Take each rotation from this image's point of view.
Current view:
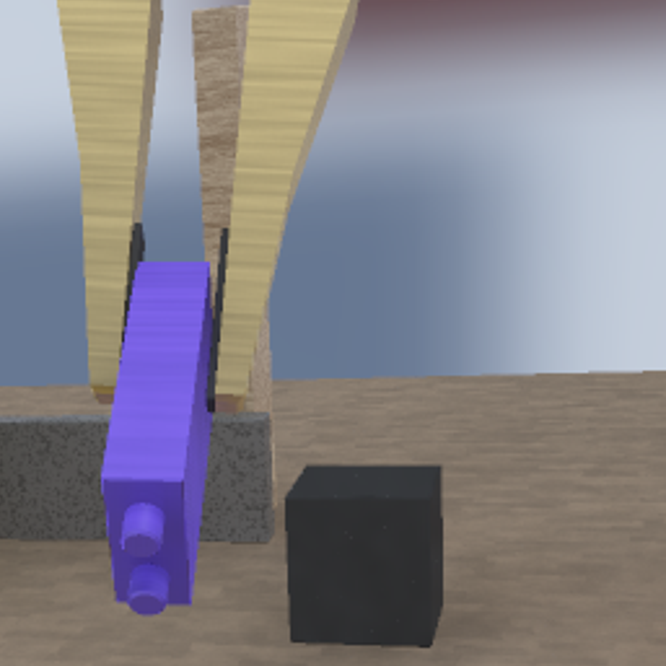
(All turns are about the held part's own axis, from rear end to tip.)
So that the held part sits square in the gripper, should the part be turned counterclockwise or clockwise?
clockwise

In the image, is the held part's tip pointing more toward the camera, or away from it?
toward
